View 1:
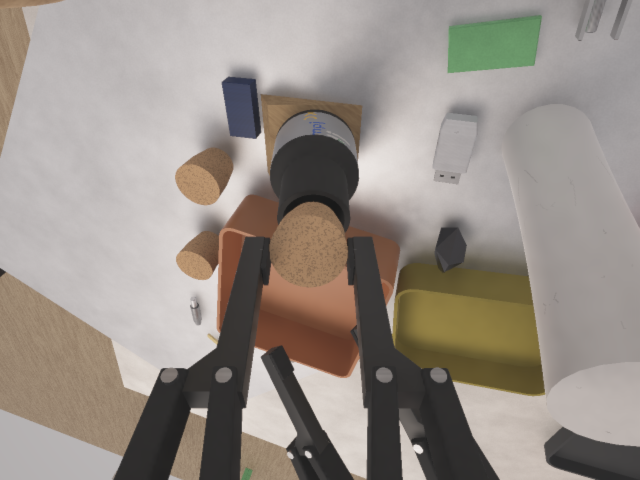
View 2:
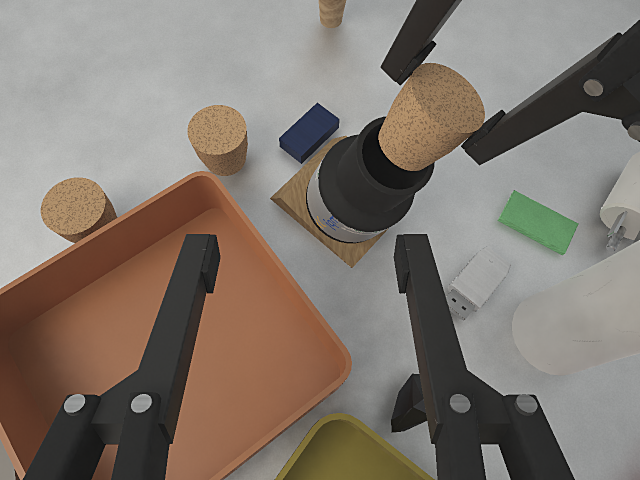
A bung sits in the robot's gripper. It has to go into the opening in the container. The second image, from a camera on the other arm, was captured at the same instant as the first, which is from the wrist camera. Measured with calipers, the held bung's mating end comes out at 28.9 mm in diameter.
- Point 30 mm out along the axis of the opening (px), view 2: (427, 125)
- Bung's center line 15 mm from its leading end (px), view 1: (310, 238)
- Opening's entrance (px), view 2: (396, 155)
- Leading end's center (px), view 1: (312, 226)
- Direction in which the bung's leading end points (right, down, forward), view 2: [-0.39, 0.43, 0.81]
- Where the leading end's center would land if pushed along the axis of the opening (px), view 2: (398, 152)
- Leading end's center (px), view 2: (404, 146)
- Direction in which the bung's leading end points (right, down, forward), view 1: [0.04, -0.38, 0.92]
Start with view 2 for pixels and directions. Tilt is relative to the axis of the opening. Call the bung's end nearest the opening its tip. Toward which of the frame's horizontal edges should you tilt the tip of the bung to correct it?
Toward the top edge
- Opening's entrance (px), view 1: (313, 220)
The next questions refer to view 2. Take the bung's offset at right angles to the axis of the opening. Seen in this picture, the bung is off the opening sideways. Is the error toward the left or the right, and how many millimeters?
Toward the right, 1.0 mm
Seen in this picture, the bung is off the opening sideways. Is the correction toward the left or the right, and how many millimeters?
Toward the left, 1.0 mm
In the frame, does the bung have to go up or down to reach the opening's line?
It has to go down in the frame.
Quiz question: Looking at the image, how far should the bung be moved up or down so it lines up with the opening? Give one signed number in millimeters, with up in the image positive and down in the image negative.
-1.4 mm
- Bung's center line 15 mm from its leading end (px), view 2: (425, 122)
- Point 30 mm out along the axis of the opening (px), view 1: (312, 265)
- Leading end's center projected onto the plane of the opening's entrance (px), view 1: (313, 217)
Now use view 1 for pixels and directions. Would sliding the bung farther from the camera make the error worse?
No
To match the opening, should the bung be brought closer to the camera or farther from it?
Farther
